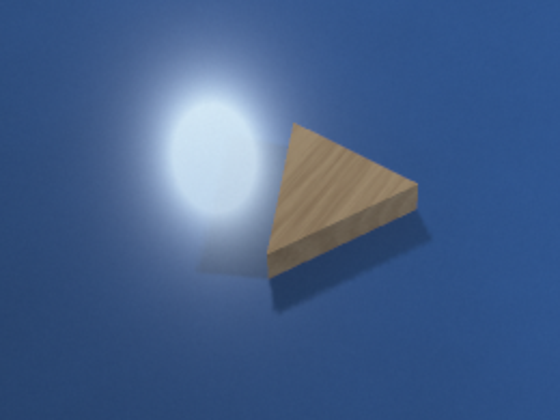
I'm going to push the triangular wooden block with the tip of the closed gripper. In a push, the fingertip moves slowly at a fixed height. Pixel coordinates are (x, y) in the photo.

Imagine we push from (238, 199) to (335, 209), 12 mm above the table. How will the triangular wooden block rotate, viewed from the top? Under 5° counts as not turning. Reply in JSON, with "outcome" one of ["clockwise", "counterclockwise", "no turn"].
{"outcome": "counterclockwise"}
